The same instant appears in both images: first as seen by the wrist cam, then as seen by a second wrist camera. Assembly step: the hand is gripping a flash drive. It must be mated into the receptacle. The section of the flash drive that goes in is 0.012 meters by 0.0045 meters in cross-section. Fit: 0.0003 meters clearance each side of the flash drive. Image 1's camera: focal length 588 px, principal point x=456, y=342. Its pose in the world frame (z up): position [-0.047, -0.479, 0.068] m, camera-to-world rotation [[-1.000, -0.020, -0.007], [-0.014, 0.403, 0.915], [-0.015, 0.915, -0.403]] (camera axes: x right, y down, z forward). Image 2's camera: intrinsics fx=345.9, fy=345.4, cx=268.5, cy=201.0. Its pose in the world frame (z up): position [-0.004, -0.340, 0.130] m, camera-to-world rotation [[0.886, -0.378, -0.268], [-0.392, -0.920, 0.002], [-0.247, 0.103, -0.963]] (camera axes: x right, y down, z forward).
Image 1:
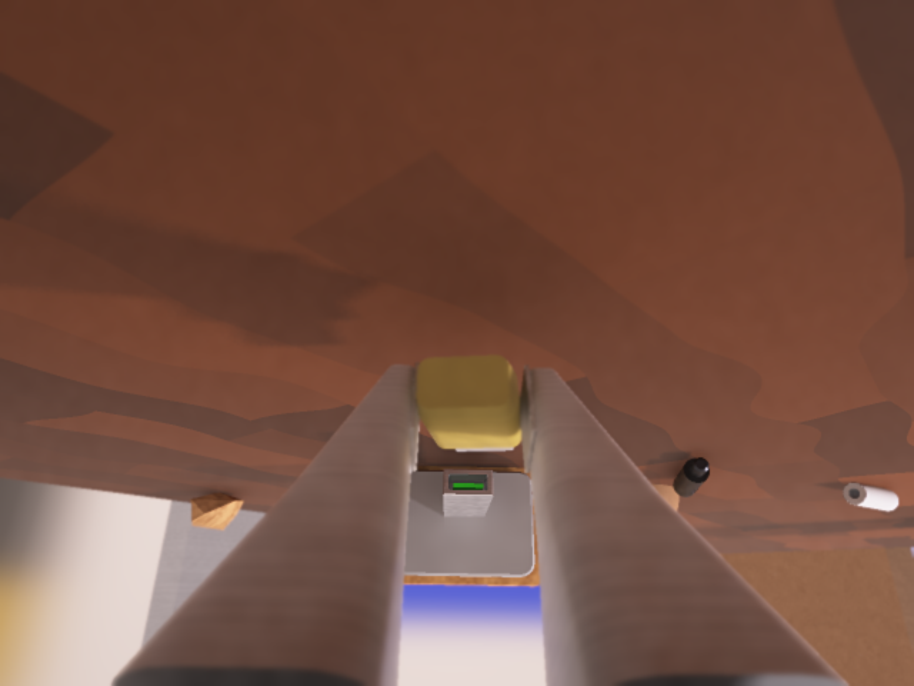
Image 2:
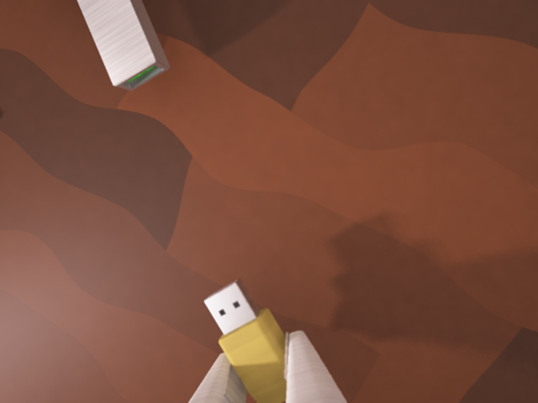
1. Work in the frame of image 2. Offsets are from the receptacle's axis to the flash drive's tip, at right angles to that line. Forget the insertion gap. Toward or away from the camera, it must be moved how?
Away from the camera

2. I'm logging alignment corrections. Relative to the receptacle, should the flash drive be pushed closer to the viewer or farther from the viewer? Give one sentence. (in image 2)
It should be pushed farther from the viewer.

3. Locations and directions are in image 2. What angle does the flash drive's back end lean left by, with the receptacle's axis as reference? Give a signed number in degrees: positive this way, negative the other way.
-8

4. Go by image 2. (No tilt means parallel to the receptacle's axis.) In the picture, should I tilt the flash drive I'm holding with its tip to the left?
No

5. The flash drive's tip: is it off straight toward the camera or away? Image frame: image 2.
Away, by 4°.

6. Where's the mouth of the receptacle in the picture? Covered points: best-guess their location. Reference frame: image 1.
x=468, y=482

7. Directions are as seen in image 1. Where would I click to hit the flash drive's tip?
x=484, y=440

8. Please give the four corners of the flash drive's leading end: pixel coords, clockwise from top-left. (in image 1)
x=456, y=430, x=512, y=429, x=513, y=450, x=456, y=451

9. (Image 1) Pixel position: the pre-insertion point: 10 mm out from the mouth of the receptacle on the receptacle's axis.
x=469, y=476

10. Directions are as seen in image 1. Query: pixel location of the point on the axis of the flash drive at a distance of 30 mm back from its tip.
x=467, y=393

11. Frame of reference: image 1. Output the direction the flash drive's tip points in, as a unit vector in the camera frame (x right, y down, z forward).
[0.14, 0.41, 0.90]

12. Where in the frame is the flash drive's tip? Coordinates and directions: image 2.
x=222, y=289

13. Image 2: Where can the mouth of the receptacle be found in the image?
x=142, y=77

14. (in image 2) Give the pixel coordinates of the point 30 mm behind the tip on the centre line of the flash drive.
x=274, y=376

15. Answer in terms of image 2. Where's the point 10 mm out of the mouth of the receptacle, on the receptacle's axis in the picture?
x=155, y=107

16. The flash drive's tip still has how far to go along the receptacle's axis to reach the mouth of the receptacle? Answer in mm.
69.4 mm

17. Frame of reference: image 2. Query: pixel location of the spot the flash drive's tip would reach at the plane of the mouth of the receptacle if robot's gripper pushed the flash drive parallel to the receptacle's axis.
x=131, y=75

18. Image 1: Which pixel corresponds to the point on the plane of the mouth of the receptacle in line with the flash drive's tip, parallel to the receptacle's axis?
x=472, y=495

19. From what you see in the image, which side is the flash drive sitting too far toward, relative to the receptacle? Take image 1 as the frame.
The right

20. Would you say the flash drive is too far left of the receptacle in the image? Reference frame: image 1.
No

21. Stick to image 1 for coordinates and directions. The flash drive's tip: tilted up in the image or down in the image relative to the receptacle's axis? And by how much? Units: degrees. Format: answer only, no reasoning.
0°

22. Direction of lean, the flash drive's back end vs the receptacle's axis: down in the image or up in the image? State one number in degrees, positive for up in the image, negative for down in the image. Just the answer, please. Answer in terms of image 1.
0
